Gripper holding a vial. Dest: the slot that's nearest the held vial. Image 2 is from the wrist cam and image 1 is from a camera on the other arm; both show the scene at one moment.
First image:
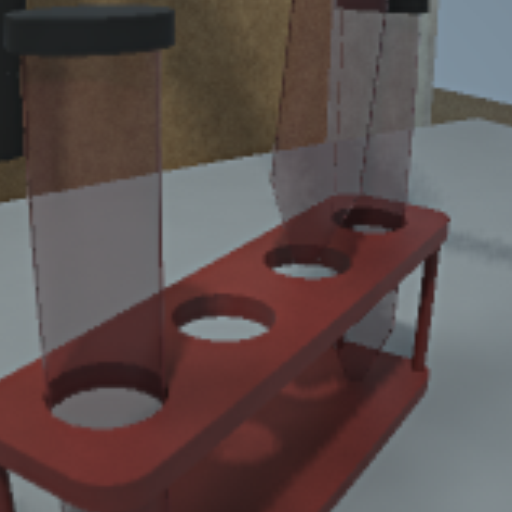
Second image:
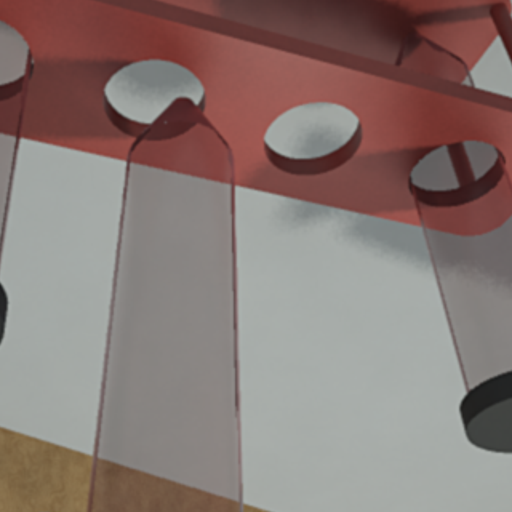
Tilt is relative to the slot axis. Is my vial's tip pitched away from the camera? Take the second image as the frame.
Yes.
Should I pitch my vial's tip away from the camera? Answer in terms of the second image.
No.
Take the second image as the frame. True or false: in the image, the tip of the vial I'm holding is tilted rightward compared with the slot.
True
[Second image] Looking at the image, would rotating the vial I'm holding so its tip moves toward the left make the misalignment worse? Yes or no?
No
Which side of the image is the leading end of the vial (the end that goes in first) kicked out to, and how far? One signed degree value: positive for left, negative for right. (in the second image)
-3°
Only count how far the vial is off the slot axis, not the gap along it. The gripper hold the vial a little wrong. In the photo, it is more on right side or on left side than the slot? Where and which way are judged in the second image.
Right side
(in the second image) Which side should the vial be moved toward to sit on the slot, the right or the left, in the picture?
left
